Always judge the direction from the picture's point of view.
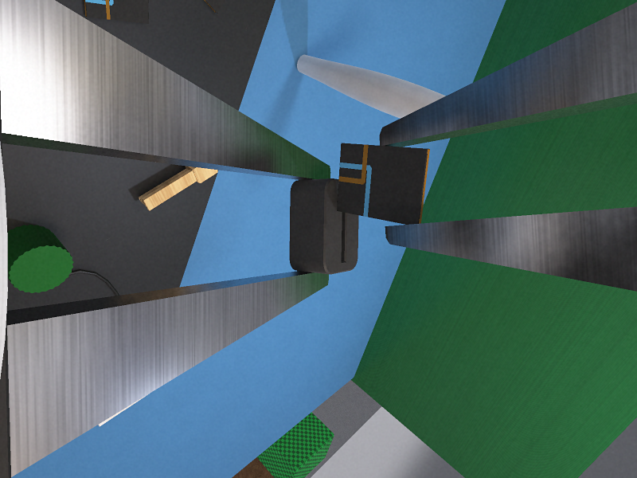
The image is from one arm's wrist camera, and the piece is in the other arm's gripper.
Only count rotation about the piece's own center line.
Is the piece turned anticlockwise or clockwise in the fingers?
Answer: Anticlockwise
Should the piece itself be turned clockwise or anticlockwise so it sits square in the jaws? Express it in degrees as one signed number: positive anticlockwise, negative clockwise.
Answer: -8
